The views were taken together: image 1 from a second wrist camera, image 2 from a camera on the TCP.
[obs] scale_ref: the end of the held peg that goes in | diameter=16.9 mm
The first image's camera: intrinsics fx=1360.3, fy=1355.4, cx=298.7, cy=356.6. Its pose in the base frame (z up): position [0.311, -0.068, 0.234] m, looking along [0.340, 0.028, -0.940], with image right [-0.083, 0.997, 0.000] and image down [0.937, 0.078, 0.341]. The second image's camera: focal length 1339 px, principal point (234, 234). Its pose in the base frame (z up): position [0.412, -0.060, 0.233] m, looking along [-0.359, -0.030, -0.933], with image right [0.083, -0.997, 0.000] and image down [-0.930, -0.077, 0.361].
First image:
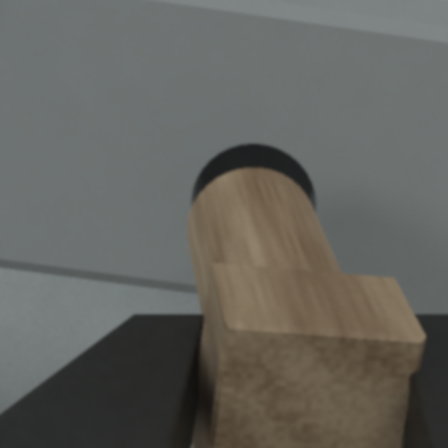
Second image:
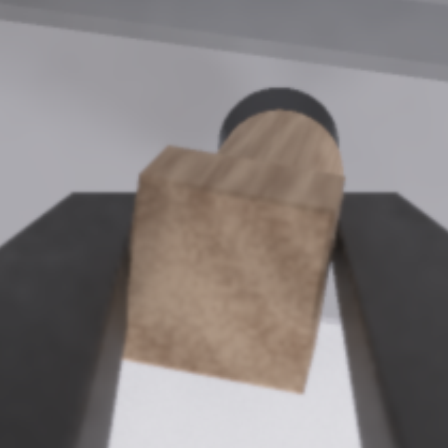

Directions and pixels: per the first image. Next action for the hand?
Tilt the held peg's tail end 8.1 degrees left and 6.0 degrees up in the image, pivoting on its leading end. Then push it straight in.
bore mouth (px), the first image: (253, 205)
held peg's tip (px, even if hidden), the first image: (249, 224)
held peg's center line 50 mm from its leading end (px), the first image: (305, 399)
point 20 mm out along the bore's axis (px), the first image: (248, 243)
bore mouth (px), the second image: (278, 146)
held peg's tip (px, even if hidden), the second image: (282, 169)
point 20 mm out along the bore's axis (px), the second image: (283, 192)
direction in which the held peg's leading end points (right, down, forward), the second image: [0.14, -0.26, 0.96]
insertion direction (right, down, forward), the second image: [0.00, -0.36, 0.93]
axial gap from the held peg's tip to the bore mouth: 11 mm
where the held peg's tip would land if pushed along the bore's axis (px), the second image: (279, 145)
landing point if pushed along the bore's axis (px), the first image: (252, 205)
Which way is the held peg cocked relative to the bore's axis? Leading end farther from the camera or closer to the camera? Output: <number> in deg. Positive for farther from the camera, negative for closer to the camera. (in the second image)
6.9
